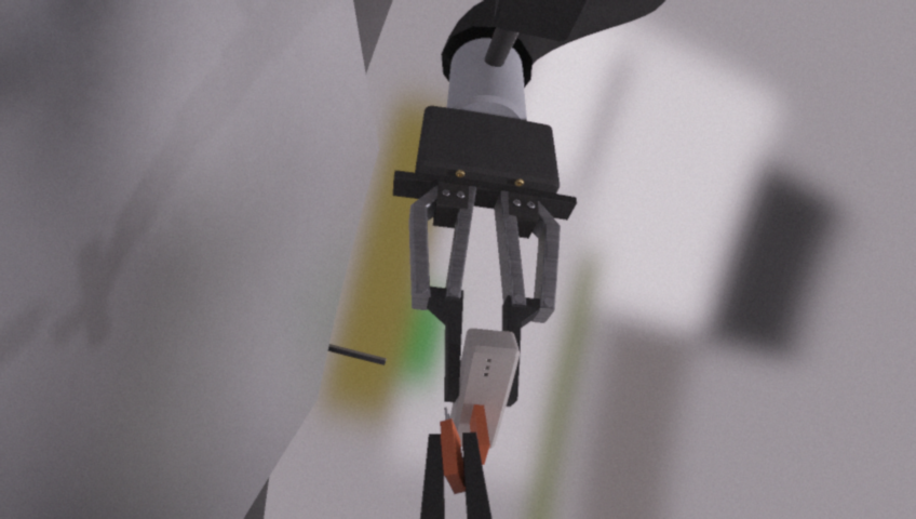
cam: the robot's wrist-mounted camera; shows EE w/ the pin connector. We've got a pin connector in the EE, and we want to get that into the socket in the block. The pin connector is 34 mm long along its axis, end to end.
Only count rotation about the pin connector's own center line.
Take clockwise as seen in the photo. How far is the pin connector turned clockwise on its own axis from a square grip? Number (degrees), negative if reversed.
-14.5
